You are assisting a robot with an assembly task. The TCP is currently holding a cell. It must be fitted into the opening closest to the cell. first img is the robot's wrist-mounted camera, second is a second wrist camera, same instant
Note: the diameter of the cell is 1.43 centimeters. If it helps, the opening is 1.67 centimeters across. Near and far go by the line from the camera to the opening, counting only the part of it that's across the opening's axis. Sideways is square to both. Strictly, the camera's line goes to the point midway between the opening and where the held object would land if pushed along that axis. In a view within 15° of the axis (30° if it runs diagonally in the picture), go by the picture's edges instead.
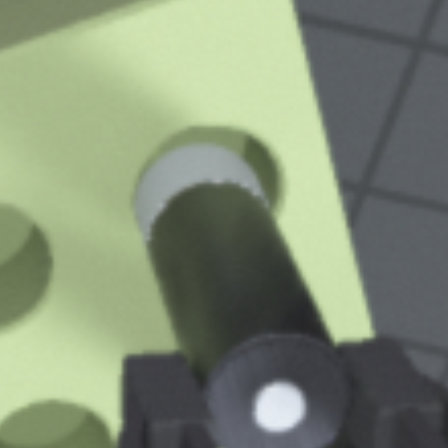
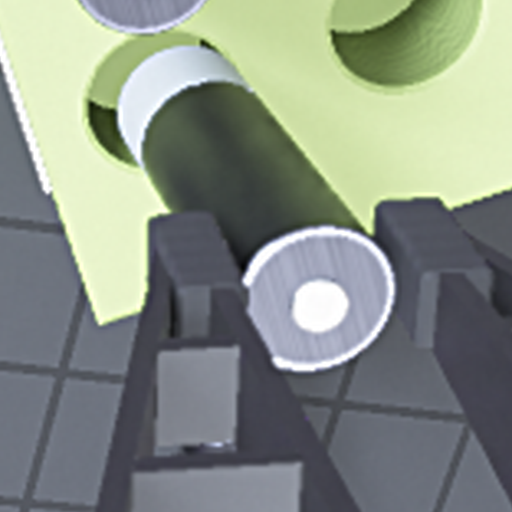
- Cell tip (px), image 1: (195, 200)
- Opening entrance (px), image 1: (209, 195)
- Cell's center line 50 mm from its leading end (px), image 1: (276, 403)
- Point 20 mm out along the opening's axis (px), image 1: (246, 261)
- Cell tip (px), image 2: (181, 106)
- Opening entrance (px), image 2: (162, 103)
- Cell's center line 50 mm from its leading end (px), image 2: (316, 301)
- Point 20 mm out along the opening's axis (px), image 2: (199, 174)
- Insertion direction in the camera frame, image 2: [-0.01, -0.46, 0.89]
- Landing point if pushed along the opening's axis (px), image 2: (178, 101)
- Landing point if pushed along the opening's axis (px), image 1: (193, 196)
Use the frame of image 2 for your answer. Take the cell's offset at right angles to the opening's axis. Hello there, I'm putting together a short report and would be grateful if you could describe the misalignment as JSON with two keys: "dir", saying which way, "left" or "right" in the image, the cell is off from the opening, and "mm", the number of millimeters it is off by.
{"dir": "right", "mm": 1.7}
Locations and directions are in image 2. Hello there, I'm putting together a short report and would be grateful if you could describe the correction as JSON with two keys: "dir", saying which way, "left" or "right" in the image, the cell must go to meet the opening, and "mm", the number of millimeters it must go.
{"dir": "left", "mm": 1.7}
